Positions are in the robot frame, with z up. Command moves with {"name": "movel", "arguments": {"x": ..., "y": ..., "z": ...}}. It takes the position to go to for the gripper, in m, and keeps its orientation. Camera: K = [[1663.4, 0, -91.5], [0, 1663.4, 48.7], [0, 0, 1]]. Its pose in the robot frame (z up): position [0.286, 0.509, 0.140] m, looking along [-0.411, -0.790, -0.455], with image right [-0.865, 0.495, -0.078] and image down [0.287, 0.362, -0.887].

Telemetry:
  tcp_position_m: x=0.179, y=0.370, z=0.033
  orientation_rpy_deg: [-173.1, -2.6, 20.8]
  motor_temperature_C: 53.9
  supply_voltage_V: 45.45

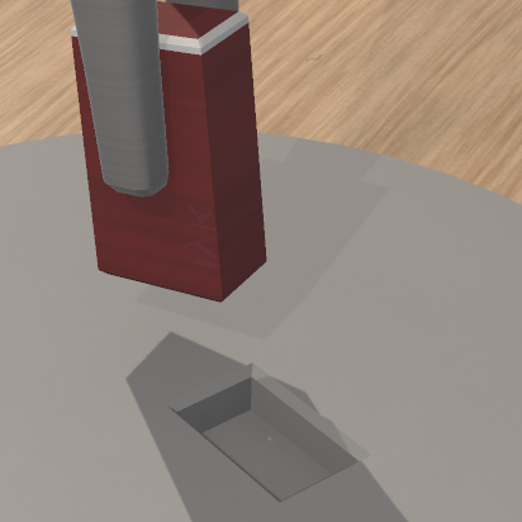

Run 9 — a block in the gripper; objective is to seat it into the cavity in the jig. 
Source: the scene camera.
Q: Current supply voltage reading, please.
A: 45.45 V
